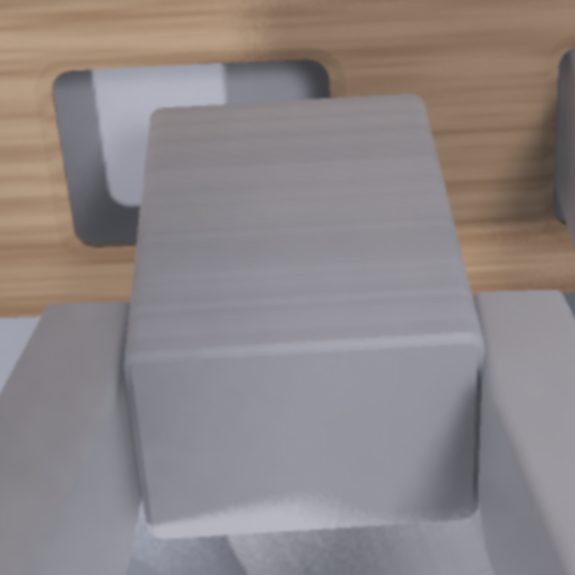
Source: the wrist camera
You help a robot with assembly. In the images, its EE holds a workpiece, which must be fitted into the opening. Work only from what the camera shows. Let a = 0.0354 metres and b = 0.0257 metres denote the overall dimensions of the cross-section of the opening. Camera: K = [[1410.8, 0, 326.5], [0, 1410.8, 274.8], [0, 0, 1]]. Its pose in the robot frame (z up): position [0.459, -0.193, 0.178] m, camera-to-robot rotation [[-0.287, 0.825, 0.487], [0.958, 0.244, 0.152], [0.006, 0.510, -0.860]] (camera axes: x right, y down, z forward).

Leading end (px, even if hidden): [291, 182]
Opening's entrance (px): [197, 159]
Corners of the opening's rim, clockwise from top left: [47, 74], [328, 60], [337, 239], [75, 251]
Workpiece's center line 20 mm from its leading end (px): [297, 271]
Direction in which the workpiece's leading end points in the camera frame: [-0.06, -0.55, 0.83]
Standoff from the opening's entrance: 8.9 mm
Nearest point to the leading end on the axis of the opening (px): [192, 190]
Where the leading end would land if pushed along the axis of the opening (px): [292, 151]
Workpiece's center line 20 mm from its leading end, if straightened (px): [288, 263]
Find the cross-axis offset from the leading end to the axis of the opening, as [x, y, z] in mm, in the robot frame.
[4.6, -11.5, 0.0]
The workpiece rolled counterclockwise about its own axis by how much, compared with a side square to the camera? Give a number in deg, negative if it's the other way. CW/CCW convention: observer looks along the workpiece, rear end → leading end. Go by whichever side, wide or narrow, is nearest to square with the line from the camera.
-0.8
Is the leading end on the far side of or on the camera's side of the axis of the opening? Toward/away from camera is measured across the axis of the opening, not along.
Camera's side
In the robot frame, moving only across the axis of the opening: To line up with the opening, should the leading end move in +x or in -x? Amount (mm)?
+x, 4.6 mm
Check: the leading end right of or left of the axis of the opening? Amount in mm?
Right, 12.1 mm
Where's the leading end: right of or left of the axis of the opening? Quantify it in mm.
Right, 12.1 mm
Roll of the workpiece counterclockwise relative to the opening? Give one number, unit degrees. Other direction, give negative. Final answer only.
-0.8
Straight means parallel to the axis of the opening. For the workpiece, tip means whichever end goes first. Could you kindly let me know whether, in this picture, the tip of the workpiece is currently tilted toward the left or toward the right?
The tip is tilted toward the left.
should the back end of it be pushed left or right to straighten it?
left
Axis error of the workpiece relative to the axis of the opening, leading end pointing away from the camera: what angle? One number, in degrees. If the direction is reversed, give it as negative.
-2.7
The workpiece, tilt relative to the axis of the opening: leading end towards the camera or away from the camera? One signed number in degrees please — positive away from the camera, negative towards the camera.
-2.7
